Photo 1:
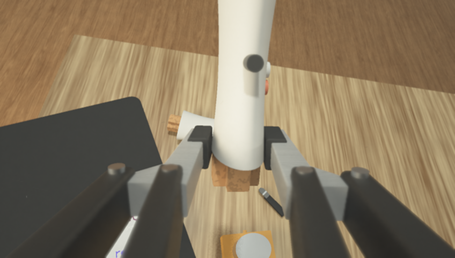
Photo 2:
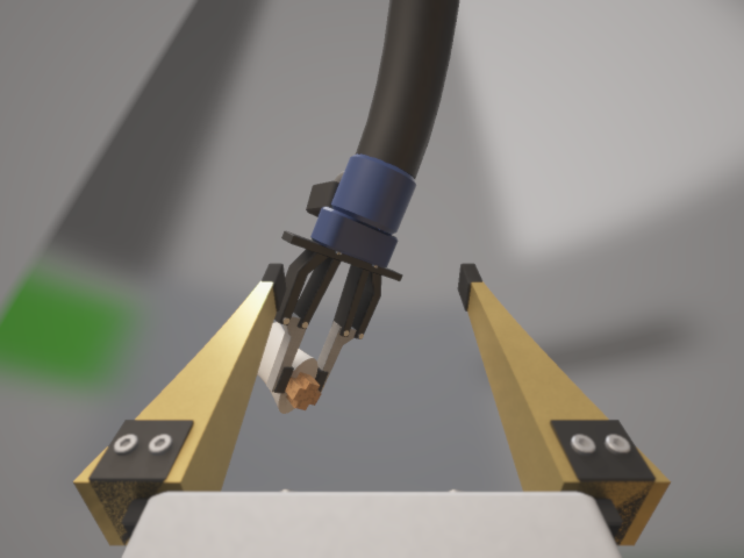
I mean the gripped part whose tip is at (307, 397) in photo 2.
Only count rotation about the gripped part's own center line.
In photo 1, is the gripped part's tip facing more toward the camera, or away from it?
Away

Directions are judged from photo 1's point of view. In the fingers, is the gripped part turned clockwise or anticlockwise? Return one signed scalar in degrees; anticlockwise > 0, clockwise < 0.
9
